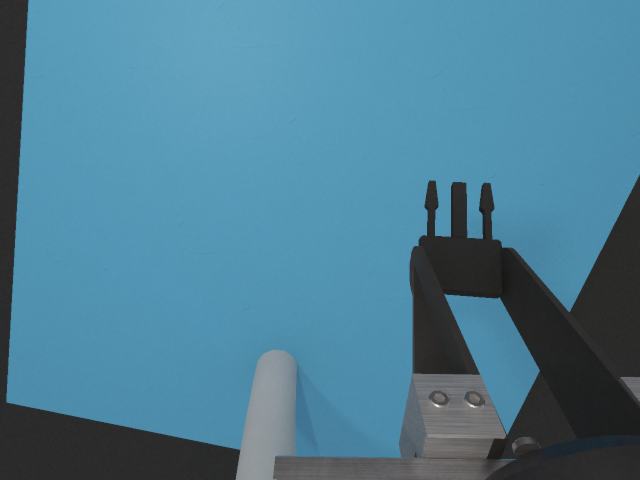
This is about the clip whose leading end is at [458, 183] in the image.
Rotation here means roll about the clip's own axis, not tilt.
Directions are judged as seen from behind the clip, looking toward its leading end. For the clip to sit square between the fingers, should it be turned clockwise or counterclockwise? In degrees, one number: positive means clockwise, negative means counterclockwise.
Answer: 6

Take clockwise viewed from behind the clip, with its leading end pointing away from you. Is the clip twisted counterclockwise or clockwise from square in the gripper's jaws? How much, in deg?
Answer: Counterclockwise, 6°

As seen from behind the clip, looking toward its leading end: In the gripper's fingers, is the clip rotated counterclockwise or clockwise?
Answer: Counterclockwise

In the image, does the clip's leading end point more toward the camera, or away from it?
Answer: Away
